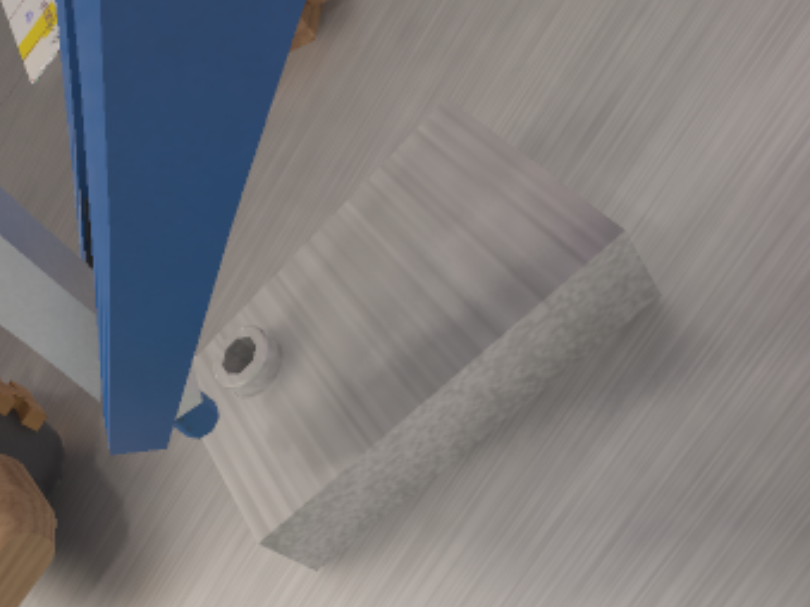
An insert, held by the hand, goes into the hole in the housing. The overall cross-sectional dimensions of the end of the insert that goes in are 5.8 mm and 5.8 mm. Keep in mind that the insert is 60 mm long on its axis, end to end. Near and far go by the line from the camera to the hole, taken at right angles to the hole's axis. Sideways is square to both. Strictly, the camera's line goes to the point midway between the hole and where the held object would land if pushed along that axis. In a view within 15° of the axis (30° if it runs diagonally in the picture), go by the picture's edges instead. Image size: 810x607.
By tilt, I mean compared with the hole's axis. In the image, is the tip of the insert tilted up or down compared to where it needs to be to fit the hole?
down
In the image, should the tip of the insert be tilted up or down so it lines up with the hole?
up
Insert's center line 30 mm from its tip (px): (55, 301)
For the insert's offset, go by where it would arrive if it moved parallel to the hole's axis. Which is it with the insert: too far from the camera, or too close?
Too close to the camera, 12.8 mm.
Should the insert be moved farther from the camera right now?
Yes
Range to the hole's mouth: 13.5 cm
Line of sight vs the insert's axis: 48 degrees
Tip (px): (202, 420)
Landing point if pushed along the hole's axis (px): (247, 447)
